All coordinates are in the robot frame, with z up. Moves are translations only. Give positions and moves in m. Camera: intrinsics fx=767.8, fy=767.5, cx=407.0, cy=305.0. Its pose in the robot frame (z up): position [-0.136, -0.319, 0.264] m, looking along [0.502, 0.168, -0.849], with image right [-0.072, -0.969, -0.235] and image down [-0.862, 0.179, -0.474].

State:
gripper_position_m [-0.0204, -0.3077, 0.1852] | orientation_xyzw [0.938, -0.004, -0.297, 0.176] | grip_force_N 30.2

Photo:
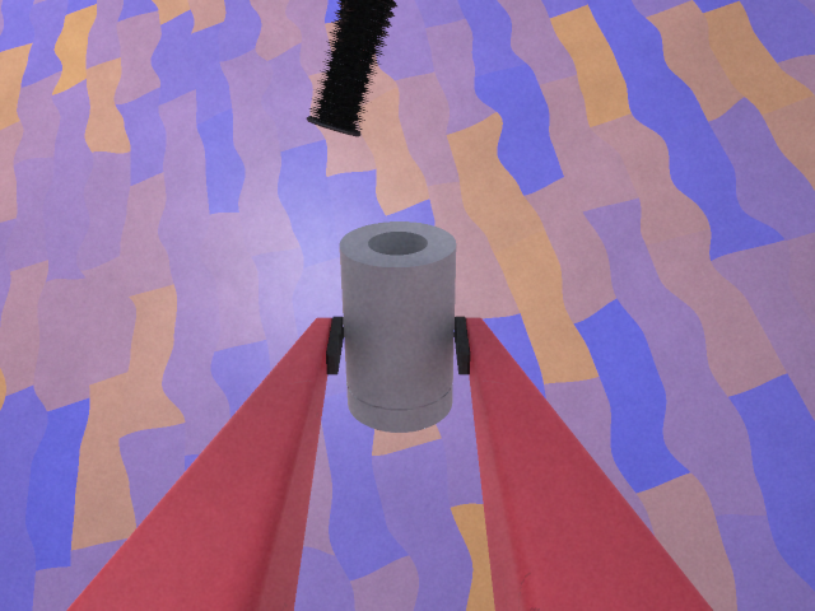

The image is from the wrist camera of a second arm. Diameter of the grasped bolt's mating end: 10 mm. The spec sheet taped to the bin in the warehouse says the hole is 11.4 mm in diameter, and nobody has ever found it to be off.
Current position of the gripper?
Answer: [-0.0204, -0.3077, 0.1852]
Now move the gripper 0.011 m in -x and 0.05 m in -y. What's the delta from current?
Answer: [-0.0110, -0.0500, 0.0000]
